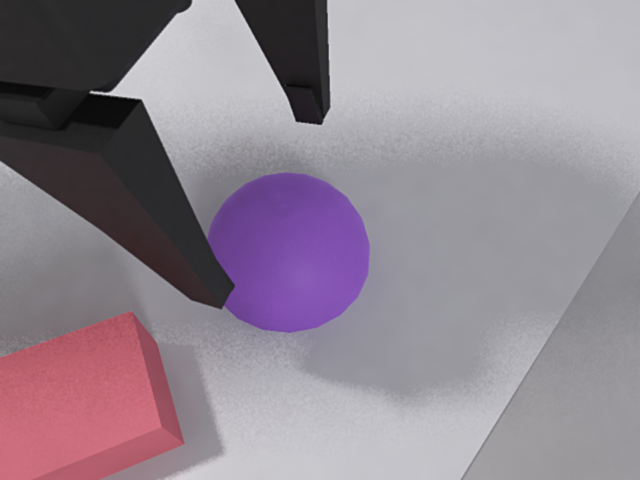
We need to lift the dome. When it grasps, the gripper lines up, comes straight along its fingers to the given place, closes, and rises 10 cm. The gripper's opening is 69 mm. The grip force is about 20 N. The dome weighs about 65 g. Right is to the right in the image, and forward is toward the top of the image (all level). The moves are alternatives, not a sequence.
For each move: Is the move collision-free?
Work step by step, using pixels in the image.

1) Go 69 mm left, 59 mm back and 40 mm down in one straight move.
Path of the gripper's tip: [268, 196] to [69, 400]
Height above the table: 65 mm to 25 mm
After 70 mm, a finger hits the box at [53, 439].
Answer: No.

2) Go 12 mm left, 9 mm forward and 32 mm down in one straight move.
Path of the gripper's tip: [268, 196] to [246, 222]
Height above the table: 65 mm to 33 mm
Nothing is in the way.
Answer: Yes.
